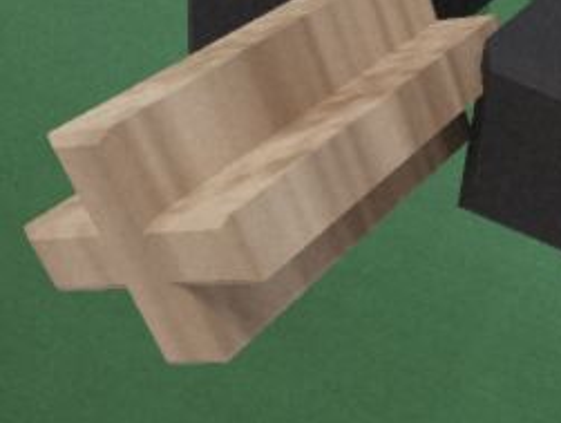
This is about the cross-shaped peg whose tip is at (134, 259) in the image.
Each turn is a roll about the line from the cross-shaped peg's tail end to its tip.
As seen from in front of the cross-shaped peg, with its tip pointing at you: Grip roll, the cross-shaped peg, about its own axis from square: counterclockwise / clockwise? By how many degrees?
Counterclockwise, 29°
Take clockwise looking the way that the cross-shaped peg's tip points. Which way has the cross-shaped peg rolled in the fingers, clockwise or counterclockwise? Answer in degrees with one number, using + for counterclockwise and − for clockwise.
-29
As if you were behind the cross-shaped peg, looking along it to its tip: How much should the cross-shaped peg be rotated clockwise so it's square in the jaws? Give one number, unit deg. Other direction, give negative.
-29
